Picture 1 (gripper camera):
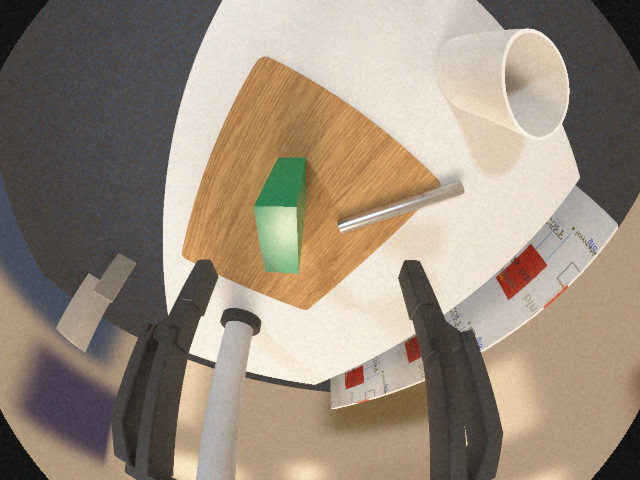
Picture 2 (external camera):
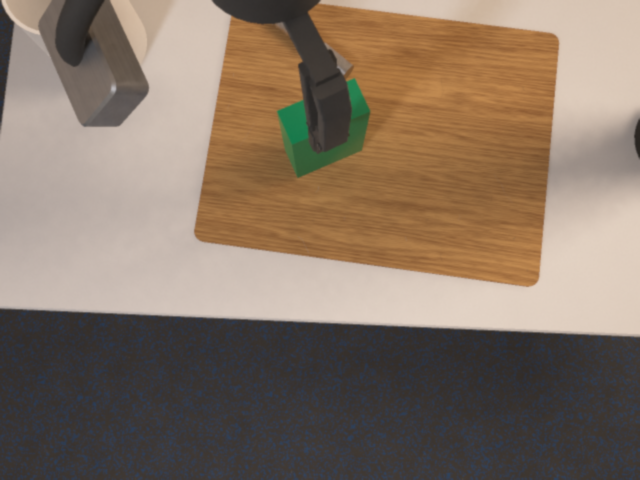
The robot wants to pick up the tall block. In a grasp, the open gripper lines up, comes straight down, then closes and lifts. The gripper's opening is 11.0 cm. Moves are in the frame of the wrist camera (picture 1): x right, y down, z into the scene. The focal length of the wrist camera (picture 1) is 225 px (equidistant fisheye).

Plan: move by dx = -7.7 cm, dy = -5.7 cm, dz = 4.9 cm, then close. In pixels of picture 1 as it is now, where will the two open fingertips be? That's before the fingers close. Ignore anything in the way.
(169, 197) and (281, 189)

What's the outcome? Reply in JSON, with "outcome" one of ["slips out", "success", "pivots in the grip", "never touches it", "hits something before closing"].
{"outcome": "hits something before closing"}

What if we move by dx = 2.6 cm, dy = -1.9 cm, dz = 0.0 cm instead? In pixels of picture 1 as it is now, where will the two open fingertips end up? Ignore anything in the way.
(254, 237) and (438, 237)

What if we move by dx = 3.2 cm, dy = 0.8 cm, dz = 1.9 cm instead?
(271, 279) and (431, 276)

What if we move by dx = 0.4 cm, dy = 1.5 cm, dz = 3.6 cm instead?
(241, 282) and (387, 283)

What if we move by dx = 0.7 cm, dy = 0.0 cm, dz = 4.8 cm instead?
(250, 261) and (387, 261)
